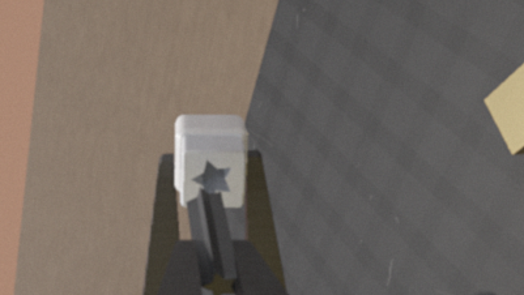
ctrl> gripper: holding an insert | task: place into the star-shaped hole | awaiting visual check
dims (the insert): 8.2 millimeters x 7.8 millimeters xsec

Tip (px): [205, 200]
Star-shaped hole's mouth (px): [213, 179]
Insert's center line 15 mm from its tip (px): [212, 241]
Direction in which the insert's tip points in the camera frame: [-0.04, -0.57, 0.82]
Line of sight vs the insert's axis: 35°
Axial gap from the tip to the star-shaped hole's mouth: 11.1 mm
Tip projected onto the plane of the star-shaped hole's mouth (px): [203, 182]
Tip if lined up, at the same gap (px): [215, 197]

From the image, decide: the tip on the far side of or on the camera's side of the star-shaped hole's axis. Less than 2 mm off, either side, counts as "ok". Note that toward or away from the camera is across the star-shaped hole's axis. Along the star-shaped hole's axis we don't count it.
ok

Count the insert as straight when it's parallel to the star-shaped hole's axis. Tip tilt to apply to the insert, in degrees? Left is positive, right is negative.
-3°

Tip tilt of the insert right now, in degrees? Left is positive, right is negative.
+3°

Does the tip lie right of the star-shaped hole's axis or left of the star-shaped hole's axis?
Left

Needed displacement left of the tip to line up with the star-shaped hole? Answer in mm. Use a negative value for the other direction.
-2.4

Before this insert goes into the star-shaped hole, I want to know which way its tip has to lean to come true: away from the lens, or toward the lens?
Away from the lens

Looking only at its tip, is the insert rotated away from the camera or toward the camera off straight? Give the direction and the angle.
Toward the camera, 12°
